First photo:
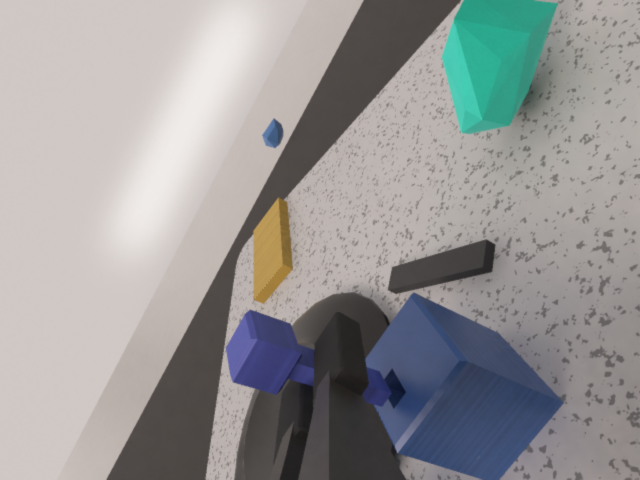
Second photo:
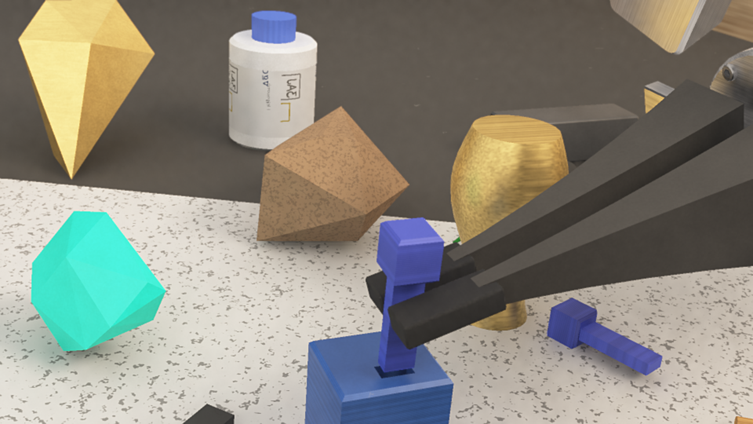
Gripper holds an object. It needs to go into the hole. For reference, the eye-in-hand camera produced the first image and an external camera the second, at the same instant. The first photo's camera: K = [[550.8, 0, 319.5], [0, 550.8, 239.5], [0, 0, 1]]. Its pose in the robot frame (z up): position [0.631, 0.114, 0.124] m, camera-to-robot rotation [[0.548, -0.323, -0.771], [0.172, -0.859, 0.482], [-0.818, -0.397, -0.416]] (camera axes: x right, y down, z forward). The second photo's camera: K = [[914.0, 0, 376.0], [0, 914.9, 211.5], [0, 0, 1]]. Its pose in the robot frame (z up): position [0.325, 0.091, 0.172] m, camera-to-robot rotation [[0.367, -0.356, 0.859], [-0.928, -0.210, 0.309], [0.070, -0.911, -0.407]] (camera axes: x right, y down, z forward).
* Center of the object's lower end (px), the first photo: [381, 389]
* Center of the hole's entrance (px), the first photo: [392, 388]
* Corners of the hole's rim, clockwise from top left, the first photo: [392, 368], [406, 392], [393, 409], [380, 384]
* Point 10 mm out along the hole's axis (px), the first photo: [362, 376]
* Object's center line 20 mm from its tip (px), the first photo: [315, 368]
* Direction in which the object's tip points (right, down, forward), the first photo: [0.84, 0.36, 0.41]
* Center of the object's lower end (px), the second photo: [396, 366]
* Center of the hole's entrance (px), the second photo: [394, 369]
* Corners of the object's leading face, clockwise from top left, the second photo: [377, 363], [407, 358], [414, 368], [383, 373]
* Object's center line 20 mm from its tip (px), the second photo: [403, 301]
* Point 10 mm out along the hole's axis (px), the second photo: [397, 337]
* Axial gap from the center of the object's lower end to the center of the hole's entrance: 2.3 mm
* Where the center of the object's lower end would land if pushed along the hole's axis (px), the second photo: [395, 373]
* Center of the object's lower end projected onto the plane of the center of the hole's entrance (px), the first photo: [388, 391]
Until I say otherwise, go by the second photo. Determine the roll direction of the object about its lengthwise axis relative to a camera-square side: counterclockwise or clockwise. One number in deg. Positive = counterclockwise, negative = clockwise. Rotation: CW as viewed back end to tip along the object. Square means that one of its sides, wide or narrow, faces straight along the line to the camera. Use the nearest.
26
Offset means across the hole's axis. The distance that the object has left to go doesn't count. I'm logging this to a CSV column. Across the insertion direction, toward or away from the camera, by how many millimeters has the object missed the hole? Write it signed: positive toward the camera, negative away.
1.6
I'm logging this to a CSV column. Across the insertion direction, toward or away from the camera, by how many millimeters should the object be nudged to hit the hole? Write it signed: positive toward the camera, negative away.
-1.6
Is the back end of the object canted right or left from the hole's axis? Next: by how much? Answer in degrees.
1 degree right
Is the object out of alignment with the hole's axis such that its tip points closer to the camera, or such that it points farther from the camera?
Farther
